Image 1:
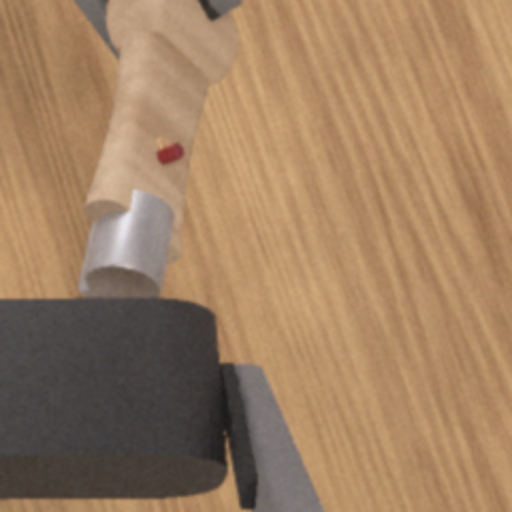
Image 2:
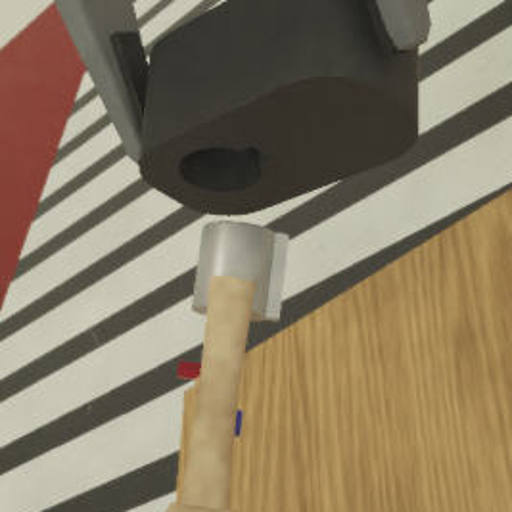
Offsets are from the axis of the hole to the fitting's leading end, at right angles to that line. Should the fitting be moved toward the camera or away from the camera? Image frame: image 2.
toward the camera
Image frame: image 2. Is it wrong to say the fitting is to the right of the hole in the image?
No
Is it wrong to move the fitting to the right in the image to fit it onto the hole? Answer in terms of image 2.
Yes
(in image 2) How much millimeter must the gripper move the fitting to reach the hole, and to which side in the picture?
2.9 mm to the left
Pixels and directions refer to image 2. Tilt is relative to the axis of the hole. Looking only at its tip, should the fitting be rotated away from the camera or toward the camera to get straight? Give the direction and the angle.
Away from the camera, 13.9°
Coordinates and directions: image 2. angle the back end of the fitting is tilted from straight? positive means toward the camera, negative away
-13.9°
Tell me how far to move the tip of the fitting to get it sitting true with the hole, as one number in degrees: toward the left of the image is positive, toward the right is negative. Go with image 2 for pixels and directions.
3.3°
